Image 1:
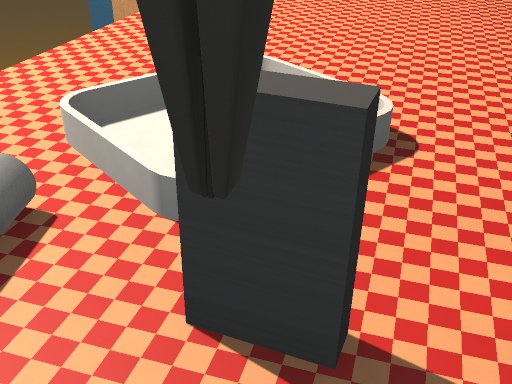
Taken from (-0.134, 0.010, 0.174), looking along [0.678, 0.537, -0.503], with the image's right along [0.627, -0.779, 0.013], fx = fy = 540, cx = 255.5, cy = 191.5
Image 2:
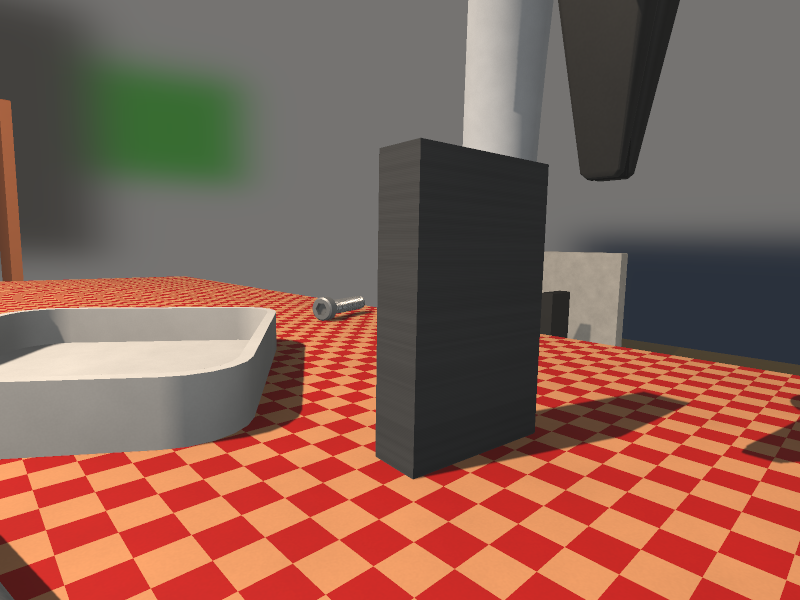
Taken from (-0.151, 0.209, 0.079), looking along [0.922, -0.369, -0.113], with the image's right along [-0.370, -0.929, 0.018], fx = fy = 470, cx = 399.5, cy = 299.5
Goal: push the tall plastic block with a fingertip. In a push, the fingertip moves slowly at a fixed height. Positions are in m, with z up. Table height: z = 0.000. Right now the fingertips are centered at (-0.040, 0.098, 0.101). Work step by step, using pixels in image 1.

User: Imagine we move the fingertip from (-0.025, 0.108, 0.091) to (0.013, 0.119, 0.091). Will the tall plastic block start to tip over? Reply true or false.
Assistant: Center of mass: (269, 221)
Path: (227, 186) to (271, 138)
The push is 0.091 m up, and the edge of the base is 0.011 m past the center of mass.
Tipping takes table friction over about 0.1, and most tables have more.
Answer: true
